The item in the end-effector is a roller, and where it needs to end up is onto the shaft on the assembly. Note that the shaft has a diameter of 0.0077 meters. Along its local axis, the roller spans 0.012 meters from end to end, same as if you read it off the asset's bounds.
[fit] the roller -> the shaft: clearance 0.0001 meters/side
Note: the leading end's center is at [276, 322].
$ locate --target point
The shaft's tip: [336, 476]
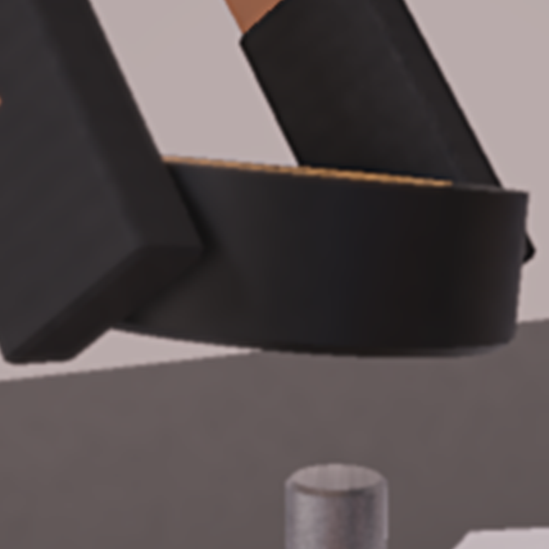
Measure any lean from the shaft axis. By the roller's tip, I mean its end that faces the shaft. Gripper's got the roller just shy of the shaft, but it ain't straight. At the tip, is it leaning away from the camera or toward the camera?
Toward
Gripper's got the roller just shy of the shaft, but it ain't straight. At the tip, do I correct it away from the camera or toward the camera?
Away
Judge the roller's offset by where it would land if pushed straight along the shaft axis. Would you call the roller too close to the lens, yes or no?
No
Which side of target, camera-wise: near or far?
Far.
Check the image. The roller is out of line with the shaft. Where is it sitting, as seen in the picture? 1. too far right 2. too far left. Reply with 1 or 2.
2
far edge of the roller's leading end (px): [279, 299]
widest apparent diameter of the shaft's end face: 88 px
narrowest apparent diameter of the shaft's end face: 25 px
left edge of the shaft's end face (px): [292, 476]
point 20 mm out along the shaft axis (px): [338, 216]
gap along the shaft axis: 11.3 mm
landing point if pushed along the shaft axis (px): [276, 464]
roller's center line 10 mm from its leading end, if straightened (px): [276, 193]
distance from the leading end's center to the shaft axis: 5.8 mm
